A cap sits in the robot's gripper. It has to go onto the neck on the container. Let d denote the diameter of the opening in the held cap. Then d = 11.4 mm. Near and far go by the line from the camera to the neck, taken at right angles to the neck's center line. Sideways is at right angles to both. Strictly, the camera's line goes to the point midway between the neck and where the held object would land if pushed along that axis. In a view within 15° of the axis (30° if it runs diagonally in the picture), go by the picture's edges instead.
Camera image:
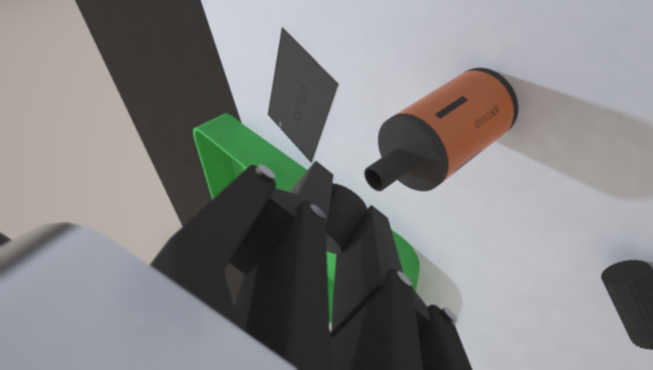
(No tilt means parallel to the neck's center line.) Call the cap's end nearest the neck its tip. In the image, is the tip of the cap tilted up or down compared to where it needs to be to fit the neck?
up
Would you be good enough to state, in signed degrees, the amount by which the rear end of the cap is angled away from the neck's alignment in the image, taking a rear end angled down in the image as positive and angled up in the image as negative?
+20°
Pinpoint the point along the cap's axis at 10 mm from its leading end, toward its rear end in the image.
(331, 221)
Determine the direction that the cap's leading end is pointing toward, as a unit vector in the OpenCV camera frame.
[0.52, -0.75, 0.41]
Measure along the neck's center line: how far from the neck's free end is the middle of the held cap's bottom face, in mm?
13.6 mm
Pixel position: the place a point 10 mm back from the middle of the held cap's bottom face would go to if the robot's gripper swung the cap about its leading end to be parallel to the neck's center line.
(324, 213)
